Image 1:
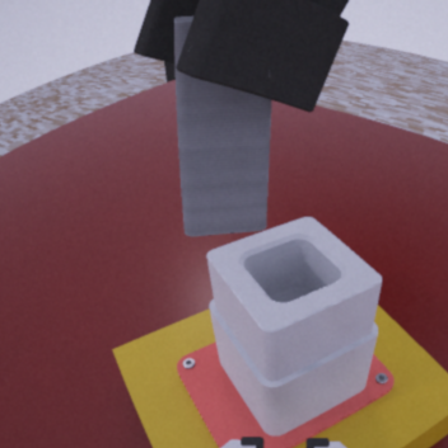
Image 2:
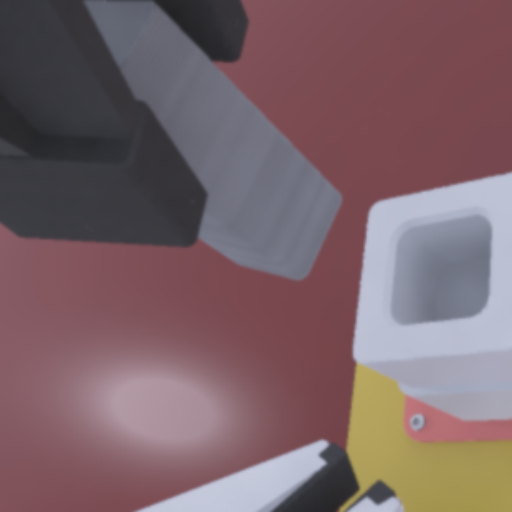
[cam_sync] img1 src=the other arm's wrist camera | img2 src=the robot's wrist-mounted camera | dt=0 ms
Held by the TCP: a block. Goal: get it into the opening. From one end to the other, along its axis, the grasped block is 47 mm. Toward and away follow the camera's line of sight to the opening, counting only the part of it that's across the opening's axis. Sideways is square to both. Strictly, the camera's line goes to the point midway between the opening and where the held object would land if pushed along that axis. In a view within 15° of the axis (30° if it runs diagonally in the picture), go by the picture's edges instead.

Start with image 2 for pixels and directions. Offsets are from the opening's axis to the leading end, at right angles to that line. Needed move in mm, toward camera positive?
15.8 mm

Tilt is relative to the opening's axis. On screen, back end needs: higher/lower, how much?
Lower, 5°

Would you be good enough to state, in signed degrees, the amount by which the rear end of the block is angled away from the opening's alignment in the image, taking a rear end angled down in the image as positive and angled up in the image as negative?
-5°

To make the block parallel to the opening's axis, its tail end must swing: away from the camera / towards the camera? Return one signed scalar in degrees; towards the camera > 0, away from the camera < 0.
-3

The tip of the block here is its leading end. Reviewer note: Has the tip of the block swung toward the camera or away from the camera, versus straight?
The tip has swung 3° away from the camera.

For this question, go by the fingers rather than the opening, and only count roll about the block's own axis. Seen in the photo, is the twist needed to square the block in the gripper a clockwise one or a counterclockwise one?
It's a counterclockwise twist.

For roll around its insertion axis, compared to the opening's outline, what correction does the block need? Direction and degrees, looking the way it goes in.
Counterclockwise 18°

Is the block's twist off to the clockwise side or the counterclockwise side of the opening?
clockwise

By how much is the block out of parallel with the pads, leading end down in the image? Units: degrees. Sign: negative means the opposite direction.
0

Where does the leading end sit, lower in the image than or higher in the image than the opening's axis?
Lower

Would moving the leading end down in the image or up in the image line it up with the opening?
Up
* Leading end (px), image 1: (222, 214)
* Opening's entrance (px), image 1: (291, 264)
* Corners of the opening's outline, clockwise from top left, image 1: (237, 257), (303, 232), (348, 273), (277, 303)
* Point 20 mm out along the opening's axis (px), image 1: (291, 208)
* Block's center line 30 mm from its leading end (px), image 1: (220, 94)
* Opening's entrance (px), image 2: (437, 267)
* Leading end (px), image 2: (288, 229)
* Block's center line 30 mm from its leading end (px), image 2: (175, 135)
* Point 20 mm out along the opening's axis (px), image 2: (387, 225)
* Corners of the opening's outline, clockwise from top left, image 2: (395, 227), (490, 208), (485, 313), (385, 325)
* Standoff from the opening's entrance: 24.9 mm
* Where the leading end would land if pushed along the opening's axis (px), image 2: (361, 278)
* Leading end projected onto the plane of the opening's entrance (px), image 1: (231, 288)
